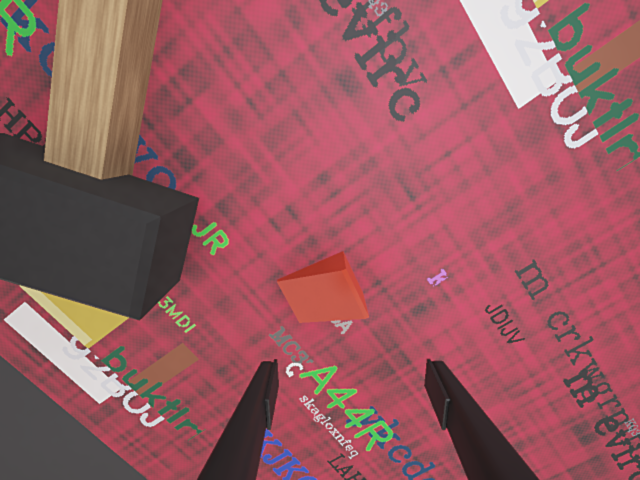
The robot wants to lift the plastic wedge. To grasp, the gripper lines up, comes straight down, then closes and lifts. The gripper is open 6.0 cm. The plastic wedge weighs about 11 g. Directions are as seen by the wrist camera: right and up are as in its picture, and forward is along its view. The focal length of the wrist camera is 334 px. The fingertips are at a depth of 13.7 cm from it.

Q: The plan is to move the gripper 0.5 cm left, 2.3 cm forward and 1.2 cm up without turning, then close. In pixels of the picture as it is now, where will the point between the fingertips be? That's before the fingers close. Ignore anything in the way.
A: (337, 327)

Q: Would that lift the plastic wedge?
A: No
